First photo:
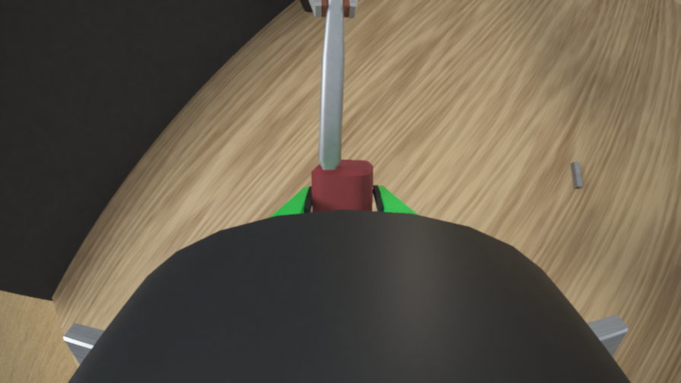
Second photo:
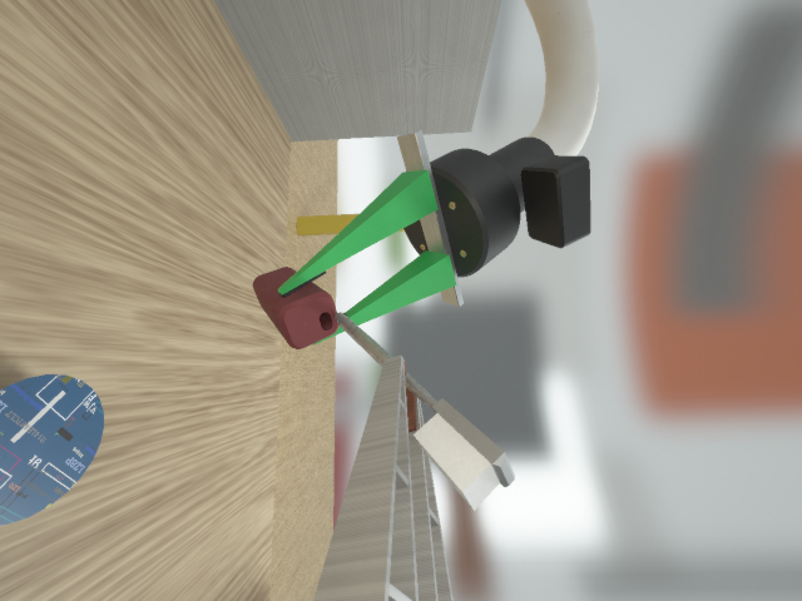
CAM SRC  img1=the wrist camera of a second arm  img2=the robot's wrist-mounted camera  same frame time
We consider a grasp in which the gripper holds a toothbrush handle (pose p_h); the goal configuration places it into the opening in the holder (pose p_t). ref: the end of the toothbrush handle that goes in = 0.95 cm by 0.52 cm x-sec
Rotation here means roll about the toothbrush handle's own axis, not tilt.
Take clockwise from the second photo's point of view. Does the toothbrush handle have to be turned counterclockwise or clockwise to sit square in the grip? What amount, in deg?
0 degrees
